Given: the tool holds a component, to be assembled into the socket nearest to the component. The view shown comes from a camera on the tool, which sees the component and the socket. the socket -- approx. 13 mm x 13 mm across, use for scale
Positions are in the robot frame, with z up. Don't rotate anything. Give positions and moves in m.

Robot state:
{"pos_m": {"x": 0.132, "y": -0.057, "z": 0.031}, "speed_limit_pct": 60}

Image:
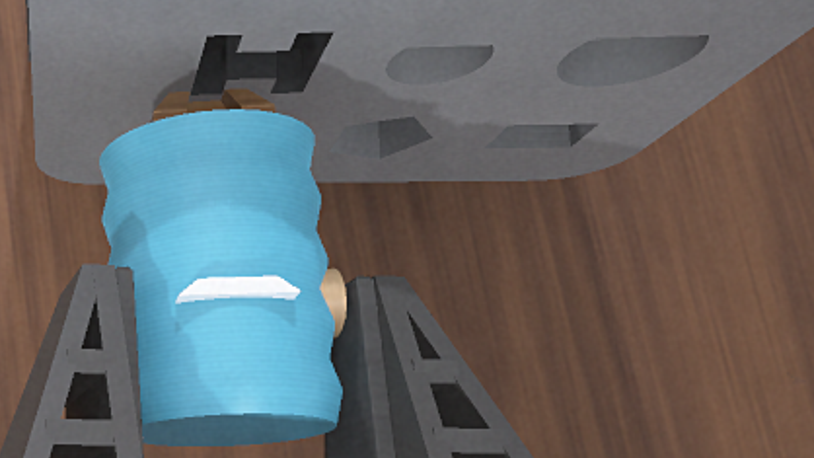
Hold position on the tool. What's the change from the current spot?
{"x": 0.000, "y": 0.000, "z": 0.000}
